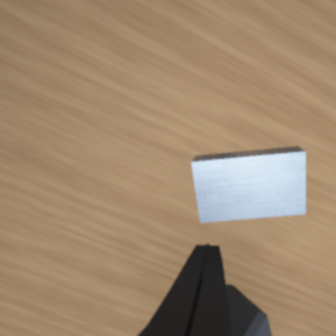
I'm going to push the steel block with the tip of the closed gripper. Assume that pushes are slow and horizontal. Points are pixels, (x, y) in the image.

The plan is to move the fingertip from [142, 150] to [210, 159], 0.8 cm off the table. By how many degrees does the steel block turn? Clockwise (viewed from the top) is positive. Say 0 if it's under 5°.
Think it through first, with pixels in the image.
In the image, it goes mostly right.
The center of mass is at [249, 184].
The push's line passes above the center of mass.
Pushing right, above the center of mass, turns it clockwise.
Answer: 8
